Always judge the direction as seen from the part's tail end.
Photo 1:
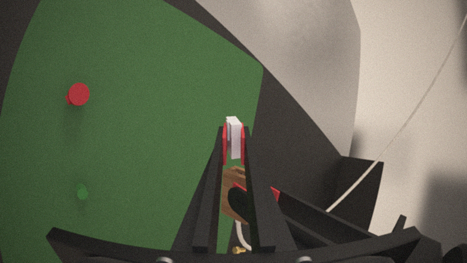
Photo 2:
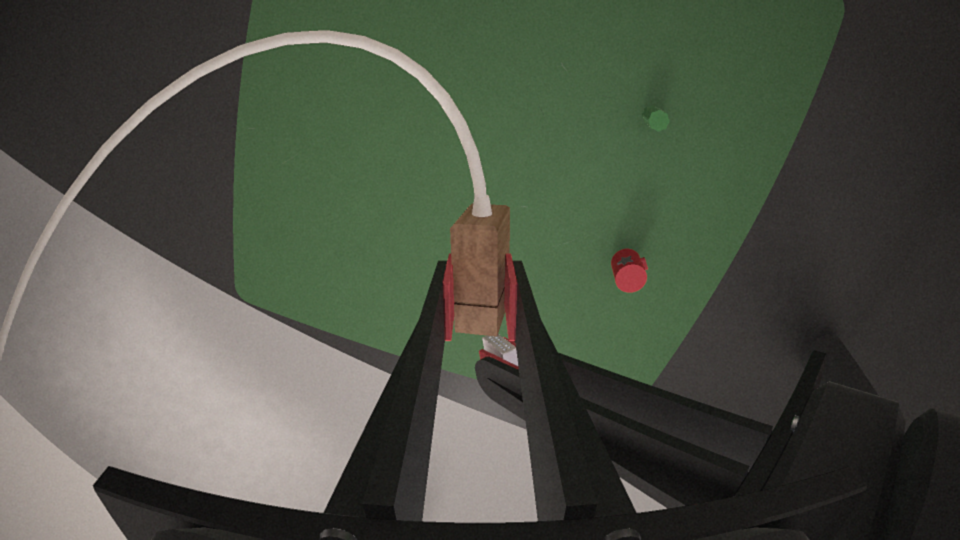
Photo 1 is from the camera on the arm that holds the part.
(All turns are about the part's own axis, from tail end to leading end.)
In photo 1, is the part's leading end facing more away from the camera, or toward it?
Away
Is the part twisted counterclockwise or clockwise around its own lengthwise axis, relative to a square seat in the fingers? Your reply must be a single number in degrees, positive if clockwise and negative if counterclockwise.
-12.4
